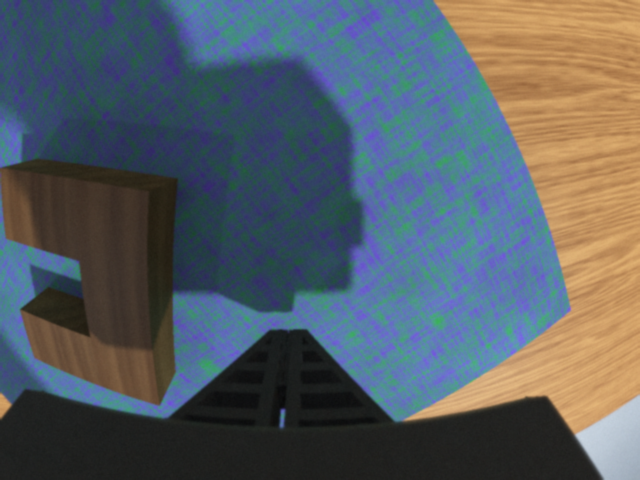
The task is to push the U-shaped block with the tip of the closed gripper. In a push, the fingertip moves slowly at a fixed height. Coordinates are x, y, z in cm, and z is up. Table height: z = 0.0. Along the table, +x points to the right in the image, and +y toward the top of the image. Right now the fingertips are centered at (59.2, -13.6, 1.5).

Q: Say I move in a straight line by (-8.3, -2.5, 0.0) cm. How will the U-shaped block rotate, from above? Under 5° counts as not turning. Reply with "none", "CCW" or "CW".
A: CW

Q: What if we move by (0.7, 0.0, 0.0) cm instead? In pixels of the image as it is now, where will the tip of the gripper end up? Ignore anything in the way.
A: (308, 341)

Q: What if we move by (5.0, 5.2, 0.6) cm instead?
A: (462, 197)
